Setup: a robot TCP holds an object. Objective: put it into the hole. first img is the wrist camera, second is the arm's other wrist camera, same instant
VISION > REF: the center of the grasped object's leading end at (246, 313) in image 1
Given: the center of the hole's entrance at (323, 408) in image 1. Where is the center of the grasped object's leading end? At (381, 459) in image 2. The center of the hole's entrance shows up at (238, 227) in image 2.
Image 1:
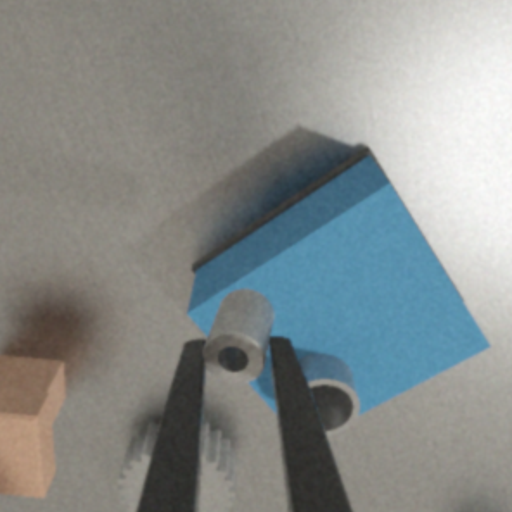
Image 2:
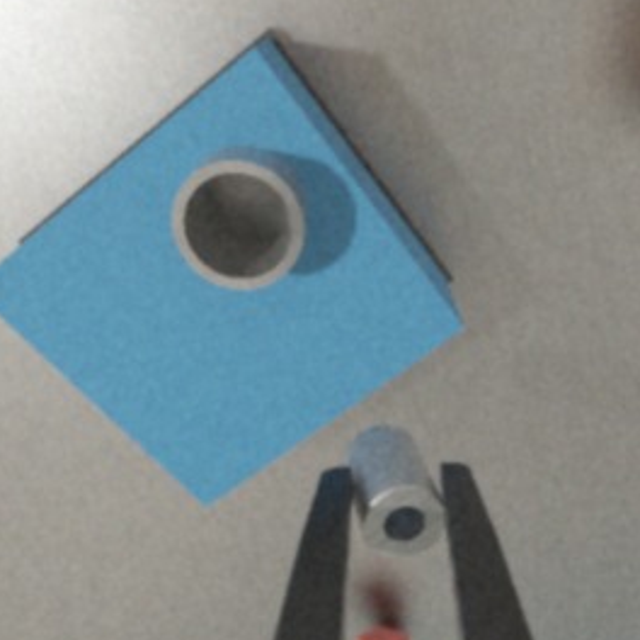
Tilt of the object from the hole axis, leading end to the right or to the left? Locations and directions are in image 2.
left
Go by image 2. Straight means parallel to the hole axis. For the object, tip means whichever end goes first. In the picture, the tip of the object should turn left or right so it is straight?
right
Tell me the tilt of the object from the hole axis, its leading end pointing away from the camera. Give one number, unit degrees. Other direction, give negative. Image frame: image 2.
1
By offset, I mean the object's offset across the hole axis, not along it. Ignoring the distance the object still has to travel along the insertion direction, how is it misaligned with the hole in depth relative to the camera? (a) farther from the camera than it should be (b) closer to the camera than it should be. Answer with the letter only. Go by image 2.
a
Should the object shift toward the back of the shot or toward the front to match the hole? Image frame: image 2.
Toward the front
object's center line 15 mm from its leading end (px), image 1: (236, 349)
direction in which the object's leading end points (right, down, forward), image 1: [0.14, -0.47, 0.87]
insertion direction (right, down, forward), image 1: [0.01, -0.47, 0.88]
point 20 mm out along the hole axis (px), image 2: (222, 267)
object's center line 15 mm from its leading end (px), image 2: (399, 510)
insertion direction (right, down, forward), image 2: [-0.09, -0.46, 0.88]
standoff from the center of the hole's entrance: 10.8 mm
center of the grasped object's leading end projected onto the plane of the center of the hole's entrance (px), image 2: (378, 427)
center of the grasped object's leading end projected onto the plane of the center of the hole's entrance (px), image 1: (247, 291)
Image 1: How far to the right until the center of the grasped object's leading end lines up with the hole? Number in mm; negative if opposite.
17.2
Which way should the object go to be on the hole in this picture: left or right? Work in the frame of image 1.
right
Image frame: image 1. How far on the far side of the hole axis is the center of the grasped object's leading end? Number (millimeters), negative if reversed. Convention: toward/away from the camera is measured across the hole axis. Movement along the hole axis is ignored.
-38.8
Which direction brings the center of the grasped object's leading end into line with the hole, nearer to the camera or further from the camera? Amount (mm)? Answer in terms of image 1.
further, 38.8 mm
